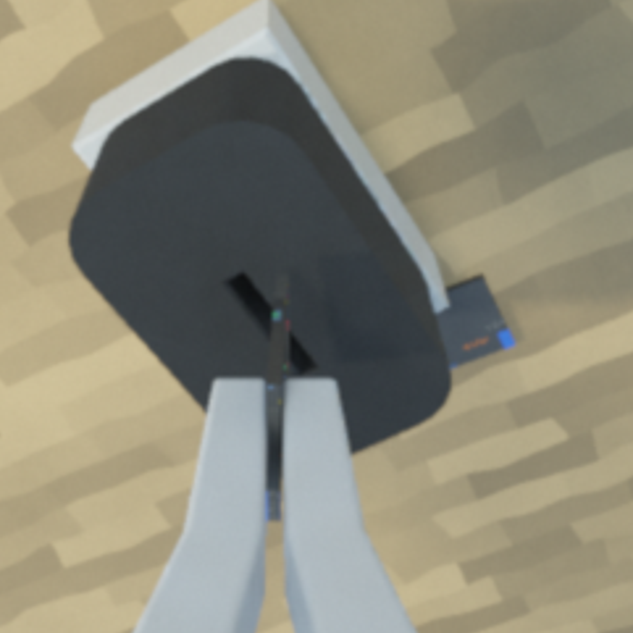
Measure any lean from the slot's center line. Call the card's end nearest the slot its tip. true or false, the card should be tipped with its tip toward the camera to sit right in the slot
true
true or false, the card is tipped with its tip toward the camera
false
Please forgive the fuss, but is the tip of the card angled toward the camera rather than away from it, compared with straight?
No
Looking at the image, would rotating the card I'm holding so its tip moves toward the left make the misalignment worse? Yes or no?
No
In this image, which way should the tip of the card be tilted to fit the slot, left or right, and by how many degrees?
Left, 3 degrees
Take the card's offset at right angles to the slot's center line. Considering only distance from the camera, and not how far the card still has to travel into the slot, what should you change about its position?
Move it farther from the camera
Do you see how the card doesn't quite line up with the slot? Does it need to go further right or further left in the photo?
It needs to go further left.
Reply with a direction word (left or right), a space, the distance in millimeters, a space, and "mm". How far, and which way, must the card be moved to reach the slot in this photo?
left 1.6 mm
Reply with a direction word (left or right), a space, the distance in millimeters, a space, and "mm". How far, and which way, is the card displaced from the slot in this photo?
right 1.6 mm
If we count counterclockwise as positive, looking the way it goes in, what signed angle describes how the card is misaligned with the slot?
-32°
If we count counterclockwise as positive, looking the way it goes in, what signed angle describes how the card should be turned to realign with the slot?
32°
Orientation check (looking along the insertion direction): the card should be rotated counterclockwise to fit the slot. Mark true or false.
True
